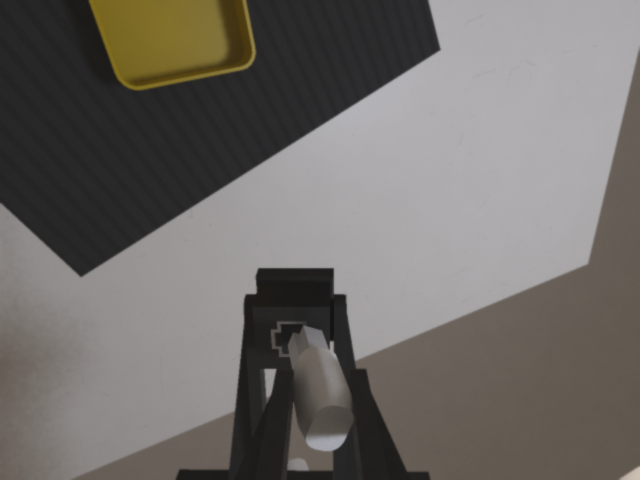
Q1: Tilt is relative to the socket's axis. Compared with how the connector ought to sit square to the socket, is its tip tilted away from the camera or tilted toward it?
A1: Away from the camera

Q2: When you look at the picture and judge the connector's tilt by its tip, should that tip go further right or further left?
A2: The tip should go further right.

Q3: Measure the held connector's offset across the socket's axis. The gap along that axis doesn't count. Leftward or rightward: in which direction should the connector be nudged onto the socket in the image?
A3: Leftward

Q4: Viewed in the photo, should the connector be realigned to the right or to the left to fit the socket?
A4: Left

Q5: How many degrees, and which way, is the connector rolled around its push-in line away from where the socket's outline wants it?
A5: 24° clockwise.

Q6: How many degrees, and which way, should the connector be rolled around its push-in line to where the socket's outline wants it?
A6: 24° counterclockwise.
